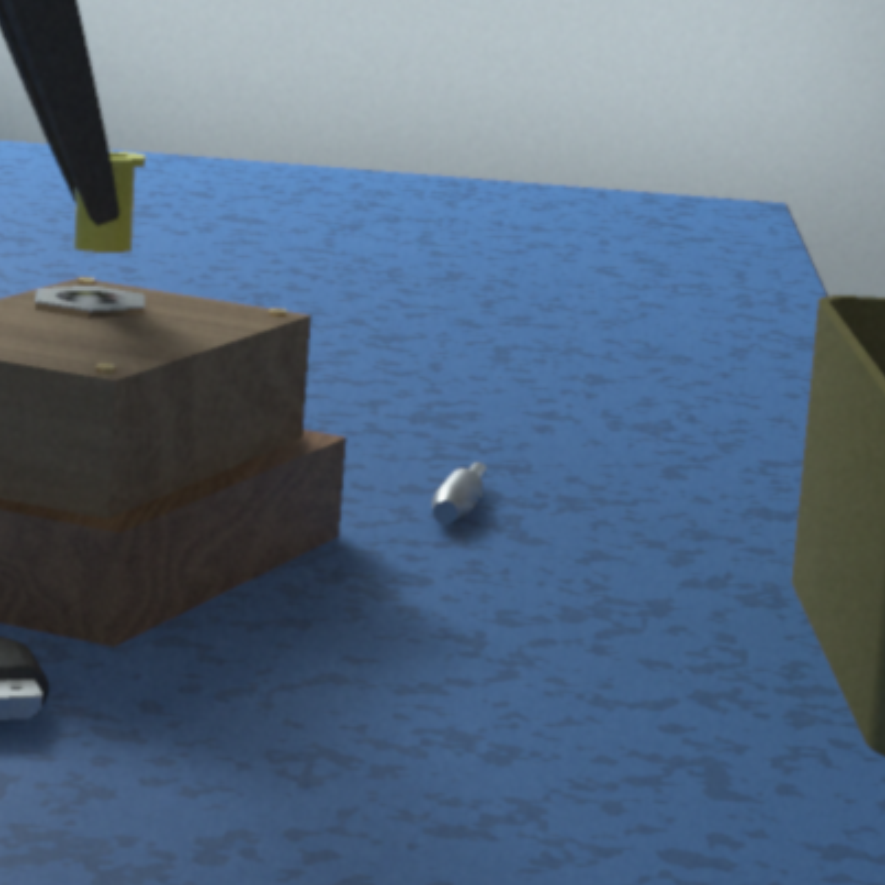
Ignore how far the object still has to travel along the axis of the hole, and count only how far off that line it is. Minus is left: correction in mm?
-2 mm
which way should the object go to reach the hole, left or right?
left
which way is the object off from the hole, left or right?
right
